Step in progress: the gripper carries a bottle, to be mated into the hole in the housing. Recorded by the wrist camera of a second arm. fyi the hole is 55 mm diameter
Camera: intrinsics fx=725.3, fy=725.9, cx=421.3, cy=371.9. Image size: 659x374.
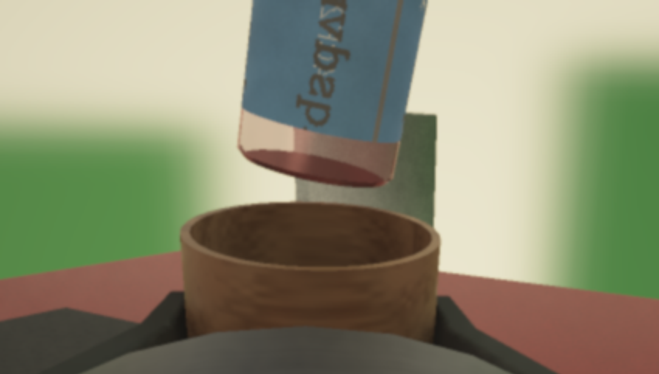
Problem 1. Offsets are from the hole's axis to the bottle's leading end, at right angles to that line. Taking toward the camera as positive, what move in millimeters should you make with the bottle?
51 mm

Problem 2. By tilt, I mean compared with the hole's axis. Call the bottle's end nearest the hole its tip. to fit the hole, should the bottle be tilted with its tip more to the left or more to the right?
right

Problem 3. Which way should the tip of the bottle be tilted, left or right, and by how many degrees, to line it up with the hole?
Right, 9 degrees
